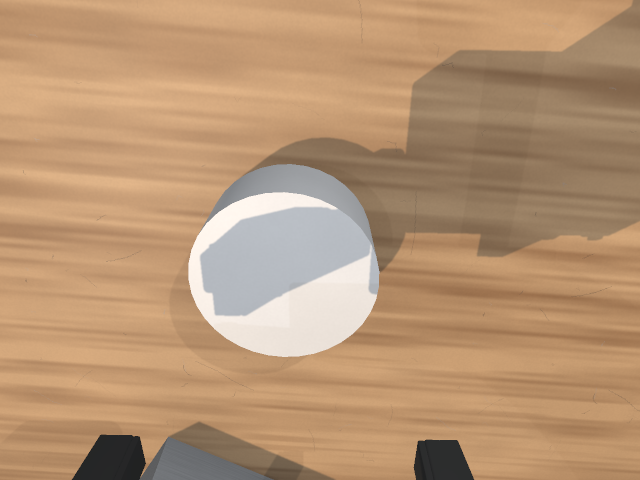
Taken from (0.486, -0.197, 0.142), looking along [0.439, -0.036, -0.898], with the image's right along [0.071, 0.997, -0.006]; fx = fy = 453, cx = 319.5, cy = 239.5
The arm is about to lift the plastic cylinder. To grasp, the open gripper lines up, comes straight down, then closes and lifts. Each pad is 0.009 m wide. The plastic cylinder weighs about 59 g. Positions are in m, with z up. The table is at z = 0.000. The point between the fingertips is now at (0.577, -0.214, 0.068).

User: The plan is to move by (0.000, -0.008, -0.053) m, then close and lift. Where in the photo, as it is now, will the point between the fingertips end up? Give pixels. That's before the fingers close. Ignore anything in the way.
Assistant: (269, 318)

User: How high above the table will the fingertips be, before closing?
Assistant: 0.015 m

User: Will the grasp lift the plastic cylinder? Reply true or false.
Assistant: false

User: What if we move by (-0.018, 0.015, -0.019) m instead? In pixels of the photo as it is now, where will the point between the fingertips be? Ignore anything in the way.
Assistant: (338, 336)

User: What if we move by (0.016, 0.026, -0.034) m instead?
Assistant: (376, 388)

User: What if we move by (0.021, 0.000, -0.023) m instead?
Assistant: (293, 434)
